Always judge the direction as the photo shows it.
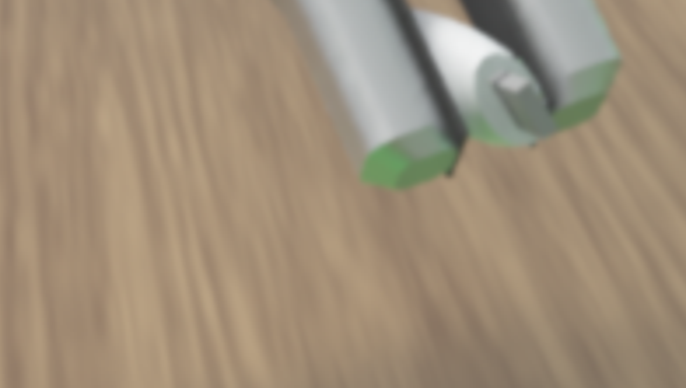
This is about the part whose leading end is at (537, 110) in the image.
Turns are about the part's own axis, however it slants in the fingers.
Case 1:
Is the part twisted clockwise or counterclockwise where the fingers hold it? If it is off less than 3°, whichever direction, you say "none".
counterclockwise

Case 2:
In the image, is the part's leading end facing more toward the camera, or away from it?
toward

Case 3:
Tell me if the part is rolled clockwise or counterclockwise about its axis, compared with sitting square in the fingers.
counterclockwise
